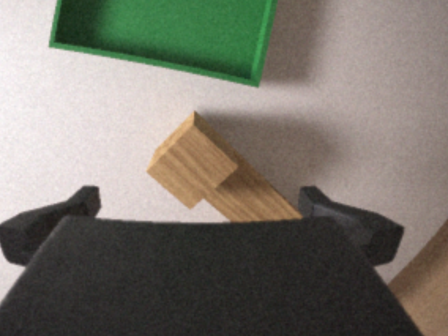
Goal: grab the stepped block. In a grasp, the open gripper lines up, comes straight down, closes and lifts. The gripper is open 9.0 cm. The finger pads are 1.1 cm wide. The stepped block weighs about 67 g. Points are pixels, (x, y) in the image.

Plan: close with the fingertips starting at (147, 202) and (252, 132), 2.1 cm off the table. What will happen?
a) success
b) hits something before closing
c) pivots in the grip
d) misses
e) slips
a
